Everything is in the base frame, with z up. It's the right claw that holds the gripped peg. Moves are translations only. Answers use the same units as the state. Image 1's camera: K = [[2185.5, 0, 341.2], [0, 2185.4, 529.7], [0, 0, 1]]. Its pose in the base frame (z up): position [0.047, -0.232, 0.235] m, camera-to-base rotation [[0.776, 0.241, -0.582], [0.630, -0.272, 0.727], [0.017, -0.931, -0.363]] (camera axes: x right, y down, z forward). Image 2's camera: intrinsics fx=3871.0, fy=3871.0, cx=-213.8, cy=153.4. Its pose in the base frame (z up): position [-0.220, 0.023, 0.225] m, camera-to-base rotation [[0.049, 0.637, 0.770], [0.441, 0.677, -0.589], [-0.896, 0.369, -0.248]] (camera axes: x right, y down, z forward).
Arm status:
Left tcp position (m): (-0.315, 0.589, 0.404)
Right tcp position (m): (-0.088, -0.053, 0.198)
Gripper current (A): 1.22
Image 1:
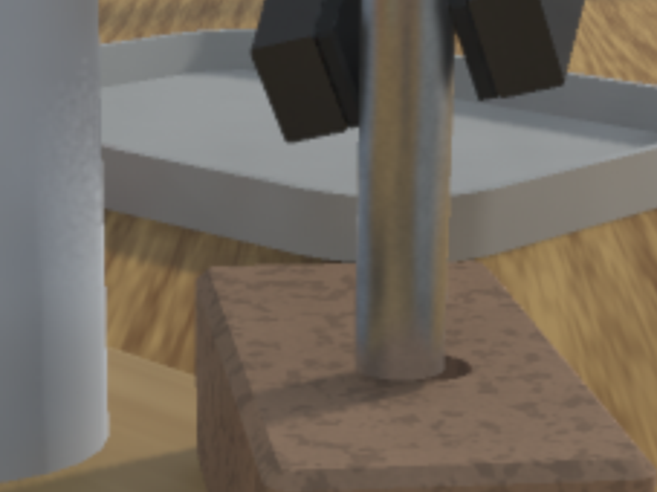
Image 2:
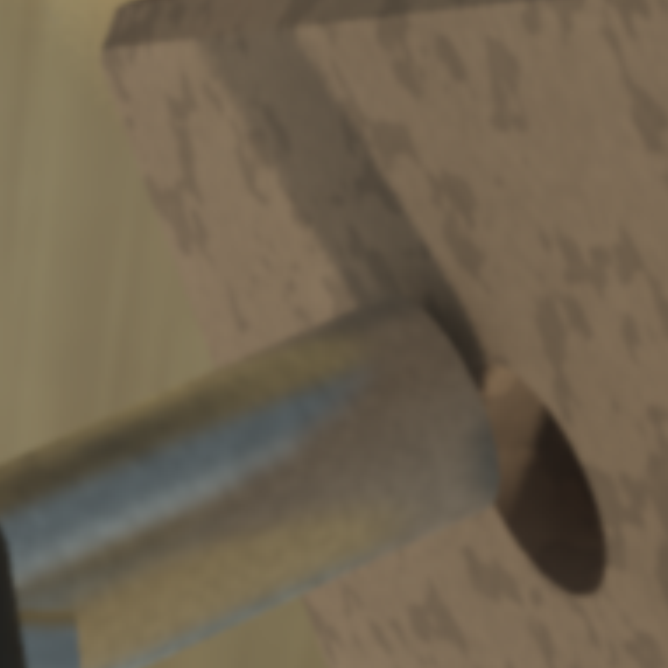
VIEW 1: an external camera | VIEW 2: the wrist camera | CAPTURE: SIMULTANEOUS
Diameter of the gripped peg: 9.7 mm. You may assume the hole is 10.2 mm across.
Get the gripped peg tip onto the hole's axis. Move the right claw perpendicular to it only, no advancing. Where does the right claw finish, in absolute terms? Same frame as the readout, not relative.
(-0.088, -0.048, 0.198)
